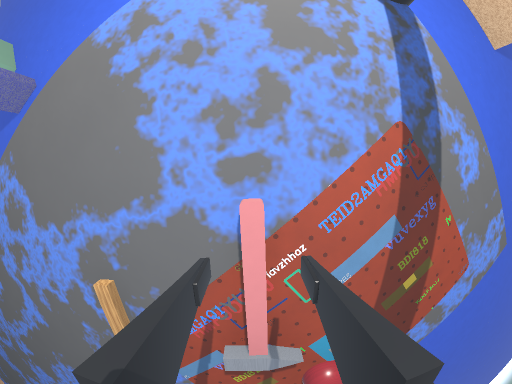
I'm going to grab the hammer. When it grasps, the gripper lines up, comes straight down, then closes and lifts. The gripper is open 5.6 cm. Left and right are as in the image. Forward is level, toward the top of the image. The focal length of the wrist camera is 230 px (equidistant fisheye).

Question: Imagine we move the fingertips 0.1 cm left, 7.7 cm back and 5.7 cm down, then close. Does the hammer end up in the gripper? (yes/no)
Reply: yes
